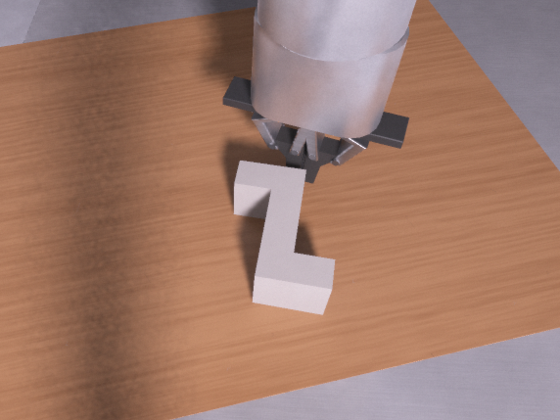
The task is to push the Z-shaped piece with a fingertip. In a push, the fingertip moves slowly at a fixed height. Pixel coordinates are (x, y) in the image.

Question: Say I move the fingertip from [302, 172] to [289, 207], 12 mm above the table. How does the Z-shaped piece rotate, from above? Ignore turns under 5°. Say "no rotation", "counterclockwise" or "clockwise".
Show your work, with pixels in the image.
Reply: In the image, it goes mostly down.
The center of mass is at [279, 234]. Projected to the push's height, it's at [279, 239].
The push's line passes through the center of mass.
Pushing down, through the center of mass, slides it with almost no turn.
Answer: no rotation
